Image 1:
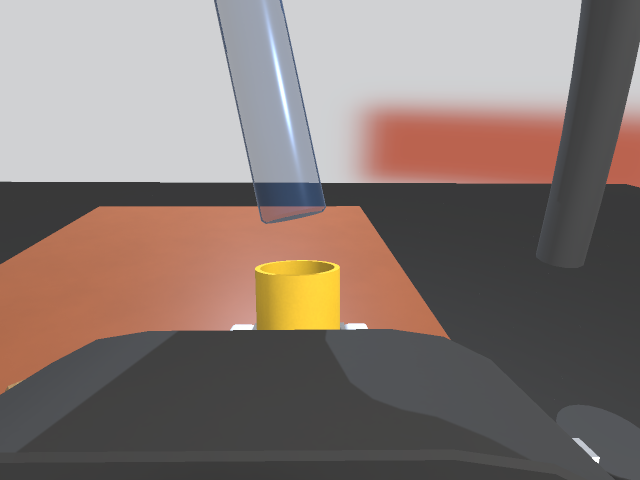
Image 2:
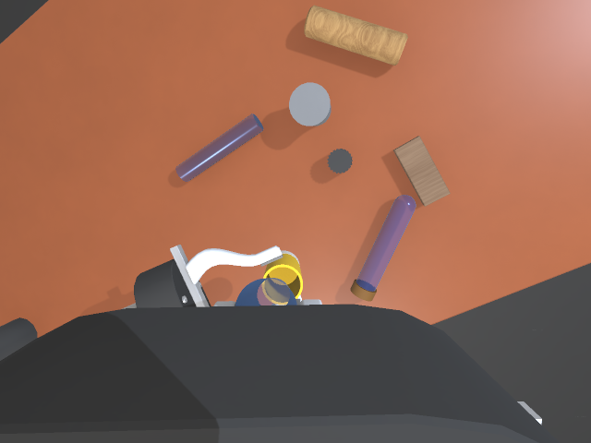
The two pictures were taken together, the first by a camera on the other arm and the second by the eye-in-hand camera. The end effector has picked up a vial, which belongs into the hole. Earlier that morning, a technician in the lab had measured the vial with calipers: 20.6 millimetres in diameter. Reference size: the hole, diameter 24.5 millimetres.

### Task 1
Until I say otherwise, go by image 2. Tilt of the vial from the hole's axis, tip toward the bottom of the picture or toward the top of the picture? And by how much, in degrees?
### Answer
13 degrees down

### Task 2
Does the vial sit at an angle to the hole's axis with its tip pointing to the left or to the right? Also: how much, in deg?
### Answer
1 degree left

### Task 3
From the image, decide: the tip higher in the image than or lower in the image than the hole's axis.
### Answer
Lower

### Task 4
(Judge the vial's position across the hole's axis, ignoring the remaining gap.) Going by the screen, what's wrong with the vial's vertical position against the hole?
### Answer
It's low
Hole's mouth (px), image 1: (297,267)
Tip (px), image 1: (294,217)
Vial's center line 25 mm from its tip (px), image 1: (277,138)
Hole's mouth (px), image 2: (282,284)
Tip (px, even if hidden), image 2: (273,294)
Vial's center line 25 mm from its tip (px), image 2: (272,296)
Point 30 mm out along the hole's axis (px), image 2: (281,297)
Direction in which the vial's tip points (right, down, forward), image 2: [-0.04, 0.16, 0.99]
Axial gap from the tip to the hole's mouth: 1.68 cm
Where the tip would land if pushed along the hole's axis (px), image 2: (274,287)
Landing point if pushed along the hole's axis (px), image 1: (295,270)
